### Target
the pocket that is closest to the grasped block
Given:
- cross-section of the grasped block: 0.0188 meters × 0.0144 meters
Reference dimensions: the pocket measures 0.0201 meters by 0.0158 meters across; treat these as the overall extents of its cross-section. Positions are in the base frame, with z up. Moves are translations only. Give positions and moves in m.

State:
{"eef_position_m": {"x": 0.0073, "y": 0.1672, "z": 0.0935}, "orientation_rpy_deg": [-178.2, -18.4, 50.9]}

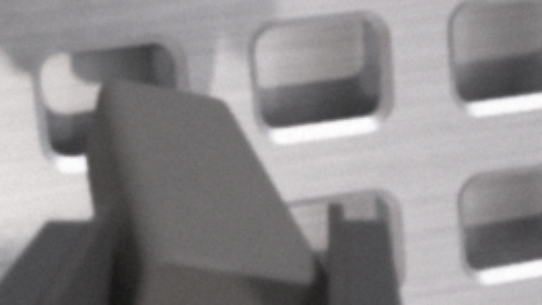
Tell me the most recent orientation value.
[-178.2, -18.4, 50.9]

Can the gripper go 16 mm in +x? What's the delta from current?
{"x": 0.0160, "y": 0.0000, "z": 0.0000}
